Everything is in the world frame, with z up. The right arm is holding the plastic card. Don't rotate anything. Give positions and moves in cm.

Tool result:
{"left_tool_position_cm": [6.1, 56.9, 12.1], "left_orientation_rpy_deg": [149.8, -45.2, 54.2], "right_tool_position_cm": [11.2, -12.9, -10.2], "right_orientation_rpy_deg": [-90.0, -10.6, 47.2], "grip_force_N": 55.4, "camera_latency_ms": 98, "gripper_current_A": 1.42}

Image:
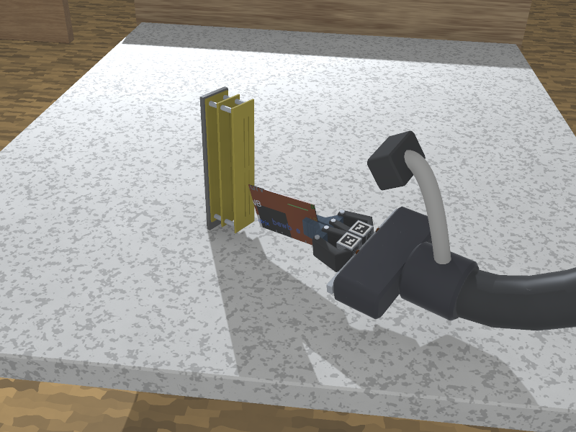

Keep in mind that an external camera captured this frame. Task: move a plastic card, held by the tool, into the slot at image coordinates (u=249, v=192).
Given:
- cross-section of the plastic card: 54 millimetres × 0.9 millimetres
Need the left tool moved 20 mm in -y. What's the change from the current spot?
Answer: [0.0, -2.0, 0.0]
